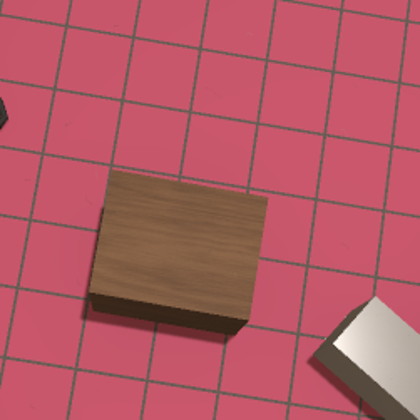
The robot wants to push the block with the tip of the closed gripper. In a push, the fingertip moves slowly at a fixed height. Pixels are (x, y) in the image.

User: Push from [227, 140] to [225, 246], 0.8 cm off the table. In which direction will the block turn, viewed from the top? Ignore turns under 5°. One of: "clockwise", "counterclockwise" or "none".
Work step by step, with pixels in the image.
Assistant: In the image, it goes mostly down.
The center of mass is at [176, 257]. Projected to the push's height, it's at [174, 262].
The push's line passes right of the center of mass.
Pushing down, right of the center of mass, turns it clockwise.
Answer: clockwise
